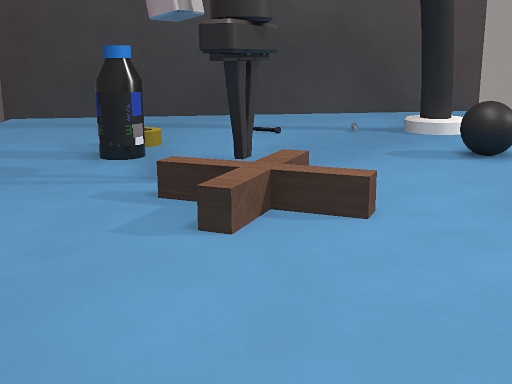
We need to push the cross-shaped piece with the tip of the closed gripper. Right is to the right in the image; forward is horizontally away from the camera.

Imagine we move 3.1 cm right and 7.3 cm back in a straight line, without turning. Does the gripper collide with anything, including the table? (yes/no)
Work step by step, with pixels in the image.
Path of the gripper's tip: (243, 157) to (281, 173)
Height above the table: 2.1 cm to 2.1 cm
After 4.3 cm, a finger hits the cross-shaped piece at (266, 156).
Answer: yes
